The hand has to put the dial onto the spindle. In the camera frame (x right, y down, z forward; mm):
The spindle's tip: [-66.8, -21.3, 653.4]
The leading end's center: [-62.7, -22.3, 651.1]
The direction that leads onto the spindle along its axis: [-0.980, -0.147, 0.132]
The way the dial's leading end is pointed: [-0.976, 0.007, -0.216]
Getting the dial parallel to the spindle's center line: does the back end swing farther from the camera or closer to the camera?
Closer
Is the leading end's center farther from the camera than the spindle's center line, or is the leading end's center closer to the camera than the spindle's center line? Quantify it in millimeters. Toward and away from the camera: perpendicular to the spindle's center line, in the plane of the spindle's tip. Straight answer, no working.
2 mm closer
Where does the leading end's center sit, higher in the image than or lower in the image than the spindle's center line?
Higher
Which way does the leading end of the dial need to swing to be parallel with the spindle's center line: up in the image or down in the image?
Up
